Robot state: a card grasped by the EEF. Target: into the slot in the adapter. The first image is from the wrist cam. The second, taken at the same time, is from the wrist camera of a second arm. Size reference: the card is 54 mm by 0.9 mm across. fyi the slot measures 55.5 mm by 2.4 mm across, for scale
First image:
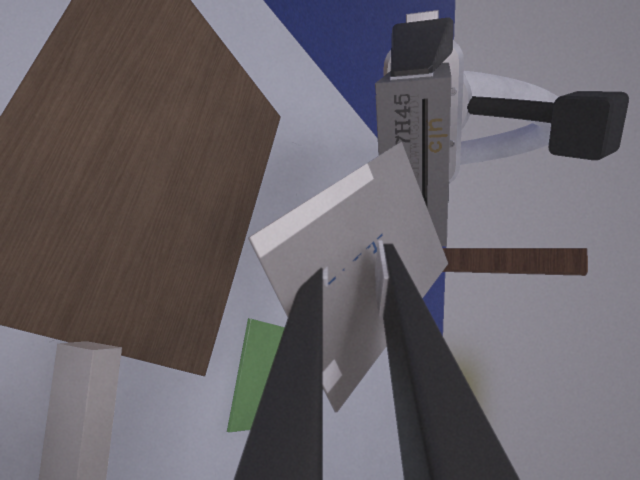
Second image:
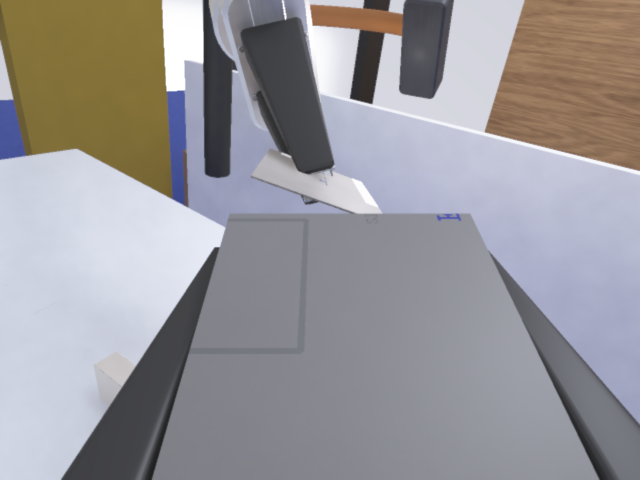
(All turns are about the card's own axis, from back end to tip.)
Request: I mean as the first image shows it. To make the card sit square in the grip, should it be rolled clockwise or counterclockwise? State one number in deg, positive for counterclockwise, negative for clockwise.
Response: -29
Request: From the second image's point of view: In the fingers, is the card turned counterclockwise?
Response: No
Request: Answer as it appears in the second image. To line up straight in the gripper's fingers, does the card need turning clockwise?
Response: No
